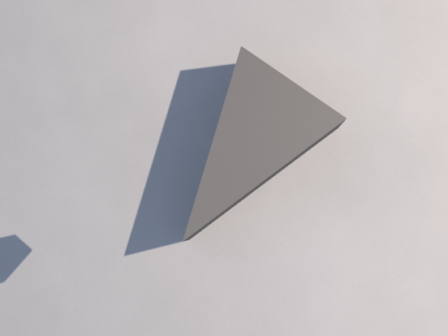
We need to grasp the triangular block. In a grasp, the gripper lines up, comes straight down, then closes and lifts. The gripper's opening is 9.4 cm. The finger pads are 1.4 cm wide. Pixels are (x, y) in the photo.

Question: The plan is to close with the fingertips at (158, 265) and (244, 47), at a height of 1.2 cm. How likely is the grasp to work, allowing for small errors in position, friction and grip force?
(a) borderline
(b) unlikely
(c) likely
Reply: a
